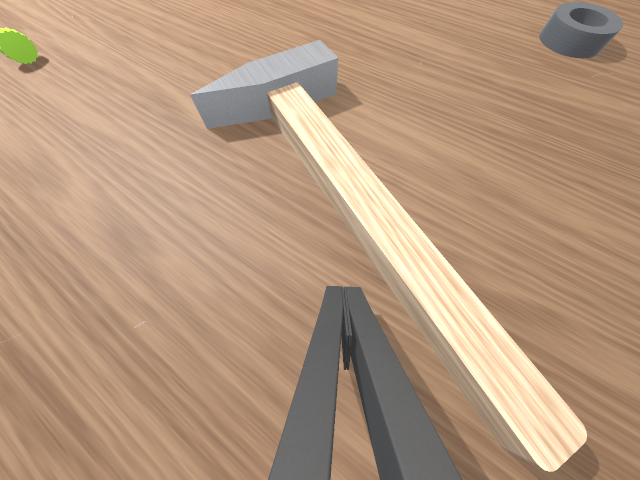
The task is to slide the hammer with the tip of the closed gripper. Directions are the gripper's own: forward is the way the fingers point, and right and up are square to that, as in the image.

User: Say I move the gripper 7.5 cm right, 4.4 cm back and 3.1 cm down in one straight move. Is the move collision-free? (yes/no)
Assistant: no

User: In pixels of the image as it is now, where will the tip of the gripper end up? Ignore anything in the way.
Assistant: (548, 448)

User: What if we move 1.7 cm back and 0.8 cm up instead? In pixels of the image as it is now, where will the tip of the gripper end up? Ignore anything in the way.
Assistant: (346, 306)

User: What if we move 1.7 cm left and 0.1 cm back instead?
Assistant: (308, 300)

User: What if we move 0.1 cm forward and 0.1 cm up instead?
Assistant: (342, 298)
